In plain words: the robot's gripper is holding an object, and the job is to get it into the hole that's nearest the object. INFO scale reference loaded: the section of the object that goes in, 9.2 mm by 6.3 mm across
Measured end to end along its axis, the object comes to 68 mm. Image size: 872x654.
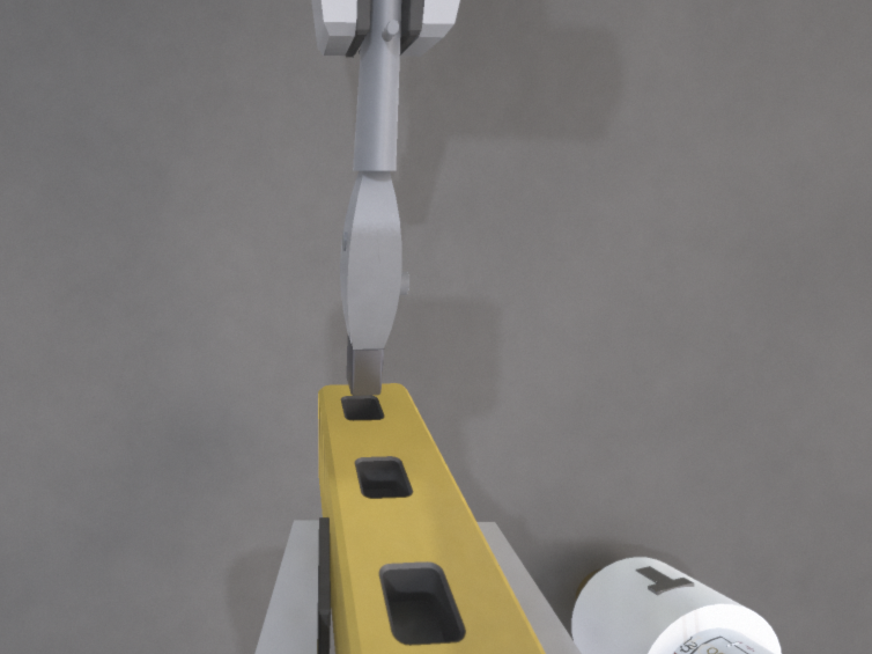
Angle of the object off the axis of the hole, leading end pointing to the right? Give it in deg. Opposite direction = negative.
0
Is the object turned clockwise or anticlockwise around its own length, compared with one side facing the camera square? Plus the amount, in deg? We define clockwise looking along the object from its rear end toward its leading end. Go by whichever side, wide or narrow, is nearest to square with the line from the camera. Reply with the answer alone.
10° anticlockwise
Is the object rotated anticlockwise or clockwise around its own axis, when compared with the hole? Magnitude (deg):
0°
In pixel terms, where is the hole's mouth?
(361,407)
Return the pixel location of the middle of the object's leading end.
(363,386)
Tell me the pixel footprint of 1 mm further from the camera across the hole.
2.2
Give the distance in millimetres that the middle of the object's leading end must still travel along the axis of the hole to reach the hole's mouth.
5 mm
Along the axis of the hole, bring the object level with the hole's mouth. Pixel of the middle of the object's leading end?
(361,407)
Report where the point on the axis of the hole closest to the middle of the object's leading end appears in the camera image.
(363,386)
